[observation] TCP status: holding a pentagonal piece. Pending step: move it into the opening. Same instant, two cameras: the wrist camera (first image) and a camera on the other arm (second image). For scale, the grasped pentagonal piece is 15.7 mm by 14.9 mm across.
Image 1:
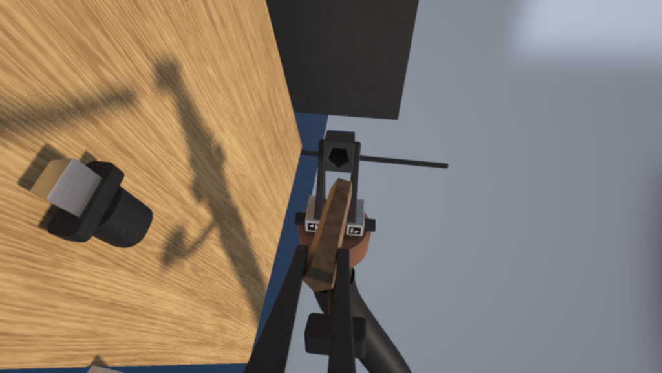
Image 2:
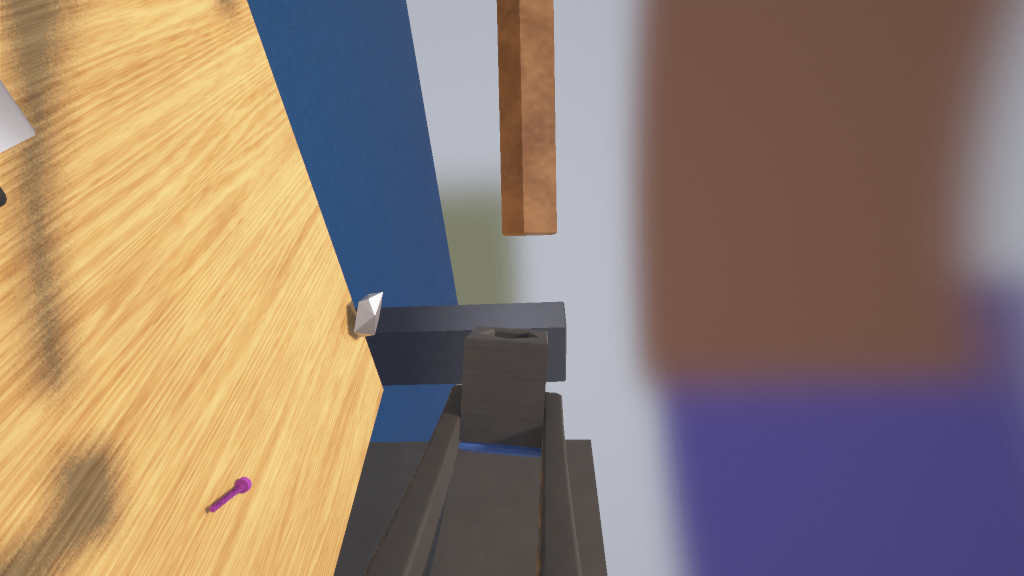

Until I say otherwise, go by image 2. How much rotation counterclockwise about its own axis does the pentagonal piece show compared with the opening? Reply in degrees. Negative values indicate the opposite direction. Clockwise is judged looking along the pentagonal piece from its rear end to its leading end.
-12
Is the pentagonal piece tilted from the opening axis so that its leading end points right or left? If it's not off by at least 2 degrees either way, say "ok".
Right
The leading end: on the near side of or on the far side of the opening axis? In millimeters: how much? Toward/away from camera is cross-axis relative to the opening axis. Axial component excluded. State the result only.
11.6 mm to the near side
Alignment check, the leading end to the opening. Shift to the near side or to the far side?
Far side
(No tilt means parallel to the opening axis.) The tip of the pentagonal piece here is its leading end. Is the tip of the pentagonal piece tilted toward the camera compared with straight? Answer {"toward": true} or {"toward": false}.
{"toward": false}
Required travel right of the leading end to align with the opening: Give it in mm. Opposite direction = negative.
-4.8
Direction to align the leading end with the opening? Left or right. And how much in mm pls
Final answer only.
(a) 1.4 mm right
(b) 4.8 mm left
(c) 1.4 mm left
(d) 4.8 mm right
b
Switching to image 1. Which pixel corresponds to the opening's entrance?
[338, 157]
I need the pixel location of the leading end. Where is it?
[342, 187]
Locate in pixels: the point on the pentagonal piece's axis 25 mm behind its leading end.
[337, 205]
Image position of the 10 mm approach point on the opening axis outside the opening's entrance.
[337, 161]
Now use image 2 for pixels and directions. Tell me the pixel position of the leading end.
[531, 235]
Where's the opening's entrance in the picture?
[509, 333]
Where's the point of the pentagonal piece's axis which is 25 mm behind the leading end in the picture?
[529, 145]
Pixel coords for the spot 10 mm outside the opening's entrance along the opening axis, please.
[511, 301]
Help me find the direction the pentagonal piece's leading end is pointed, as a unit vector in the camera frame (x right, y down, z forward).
[0.02, 1.00, 0.08]
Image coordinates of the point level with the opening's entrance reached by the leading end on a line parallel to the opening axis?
[524, 340]
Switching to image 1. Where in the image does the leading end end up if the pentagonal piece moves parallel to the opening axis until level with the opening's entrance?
[343, 171]
